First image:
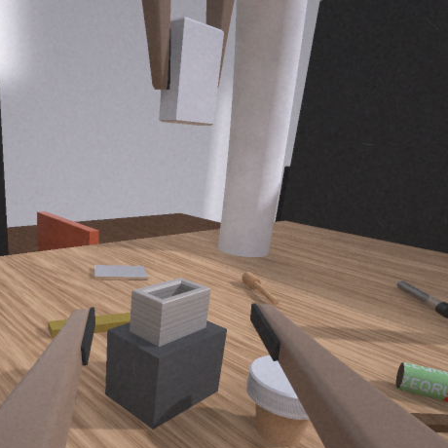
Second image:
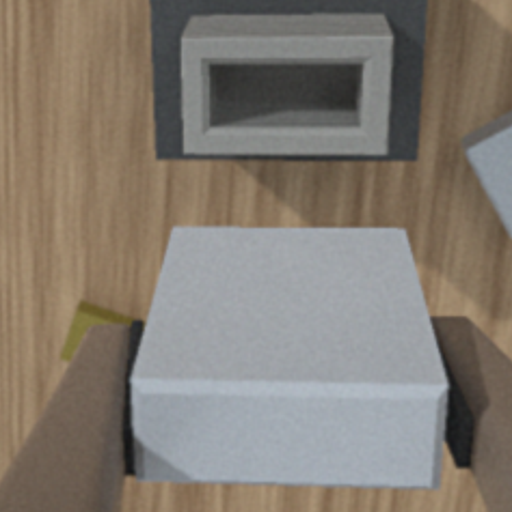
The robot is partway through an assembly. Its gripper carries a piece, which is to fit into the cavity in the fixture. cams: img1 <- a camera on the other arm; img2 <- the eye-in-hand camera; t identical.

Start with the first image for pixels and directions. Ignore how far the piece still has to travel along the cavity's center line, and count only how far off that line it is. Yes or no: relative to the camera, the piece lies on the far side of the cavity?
No
